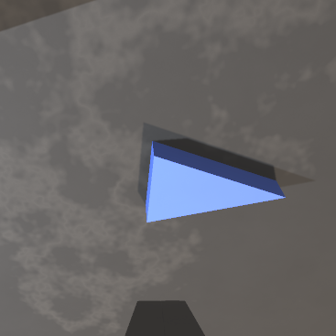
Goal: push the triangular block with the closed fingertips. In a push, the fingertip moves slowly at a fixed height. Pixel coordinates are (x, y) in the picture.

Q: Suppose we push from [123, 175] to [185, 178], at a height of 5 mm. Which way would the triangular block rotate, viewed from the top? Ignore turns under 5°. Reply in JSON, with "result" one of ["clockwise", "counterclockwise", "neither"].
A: {"result": "neither"}
